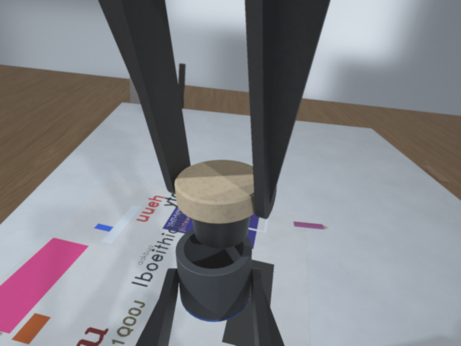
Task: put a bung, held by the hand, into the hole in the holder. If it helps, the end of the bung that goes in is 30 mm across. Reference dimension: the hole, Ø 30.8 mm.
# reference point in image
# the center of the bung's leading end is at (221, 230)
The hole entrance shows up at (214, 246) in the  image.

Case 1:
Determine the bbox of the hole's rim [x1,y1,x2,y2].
[183, 227, 243, 268]

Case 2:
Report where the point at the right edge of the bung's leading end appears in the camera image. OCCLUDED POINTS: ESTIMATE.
(247, 229)

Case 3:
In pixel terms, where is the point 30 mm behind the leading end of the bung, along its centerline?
(219, 178)

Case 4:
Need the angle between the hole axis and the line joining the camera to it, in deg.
49°

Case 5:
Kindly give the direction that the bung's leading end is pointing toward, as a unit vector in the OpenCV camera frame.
[0.01, 0.89, 0.46]

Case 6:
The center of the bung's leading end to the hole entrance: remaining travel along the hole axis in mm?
7.1 mm

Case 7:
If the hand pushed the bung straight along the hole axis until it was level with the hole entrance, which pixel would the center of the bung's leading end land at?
(221, 241)

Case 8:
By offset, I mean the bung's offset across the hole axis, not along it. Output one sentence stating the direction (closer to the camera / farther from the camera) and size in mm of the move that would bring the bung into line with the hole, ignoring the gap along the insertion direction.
Move it 3.9 mm closer to the camera.
